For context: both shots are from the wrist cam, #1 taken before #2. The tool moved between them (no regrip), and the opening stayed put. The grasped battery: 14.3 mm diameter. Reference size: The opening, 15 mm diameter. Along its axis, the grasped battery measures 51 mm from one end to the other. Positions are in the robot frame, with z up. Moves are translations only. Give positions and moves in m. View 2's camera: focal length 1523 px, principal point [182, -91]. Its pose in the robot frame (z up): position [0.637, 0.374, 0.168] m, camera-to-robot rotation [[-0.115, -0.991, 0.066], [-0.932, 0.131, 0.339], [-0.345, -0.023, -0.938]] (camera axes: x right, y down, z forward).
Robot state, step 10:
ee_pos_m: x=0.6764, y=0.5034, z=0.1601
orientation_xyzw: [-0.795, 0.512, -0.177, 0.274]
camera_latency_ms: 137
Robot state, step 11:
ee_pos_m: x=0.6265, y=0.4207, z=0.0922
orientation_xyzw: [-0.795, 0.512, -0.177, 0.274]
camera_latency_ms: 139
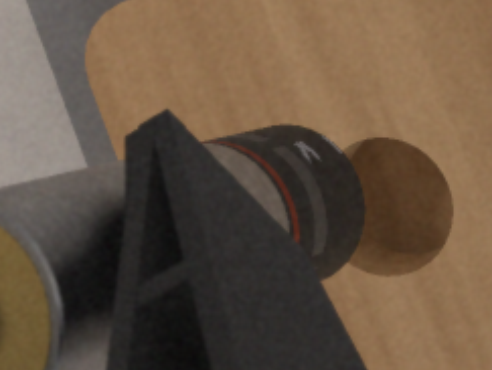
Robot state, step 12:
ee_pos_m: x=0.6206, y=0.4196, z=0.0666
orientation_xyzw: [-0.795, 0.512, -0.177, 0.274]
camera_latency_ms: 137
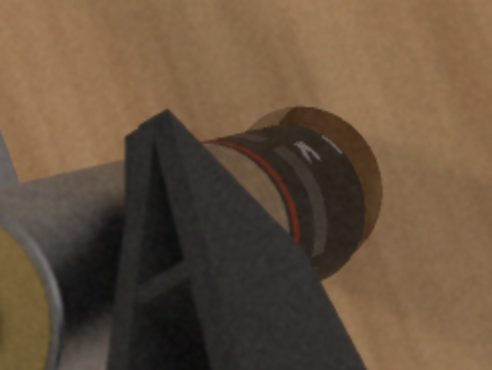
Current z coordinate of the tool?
0.0666
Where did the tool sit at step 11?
x=0.6265, y=0.4207, z=0.0922
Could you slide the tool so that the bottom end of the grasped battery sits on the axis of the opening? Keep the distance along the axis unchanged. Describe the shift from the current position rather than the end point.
x=0.0007, y=0.0004, z=0.0000
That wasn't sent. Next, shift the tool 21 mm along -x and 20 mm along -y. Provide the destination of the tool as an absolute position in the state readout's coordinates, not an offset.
x=0.5996, y=0.3996, z=0.0666
